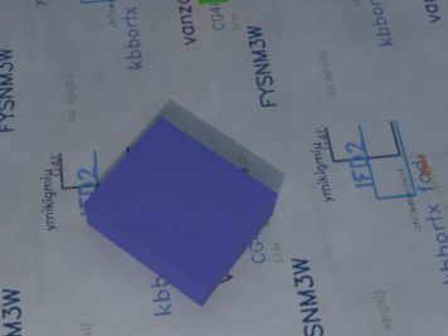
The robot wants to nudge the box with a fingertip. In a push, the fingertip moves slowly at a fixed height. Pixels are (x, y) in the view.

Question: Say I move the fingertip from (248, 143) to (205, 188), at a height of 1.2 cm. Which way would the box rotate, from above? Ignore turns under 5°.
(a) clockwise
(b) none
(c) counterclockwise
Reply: b
